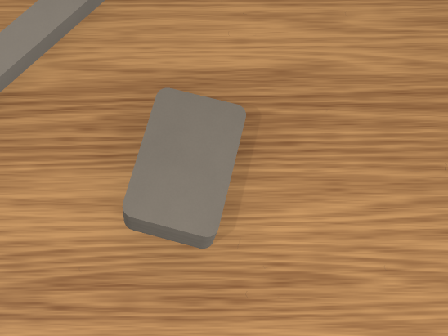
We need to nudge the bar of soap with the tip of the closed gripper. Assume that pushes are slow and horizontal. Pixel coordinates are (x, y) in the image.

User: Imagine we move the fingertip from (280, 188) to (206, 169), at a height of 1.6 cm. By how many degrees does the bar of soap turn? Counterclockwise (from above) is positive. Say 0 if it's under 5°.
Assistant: 0
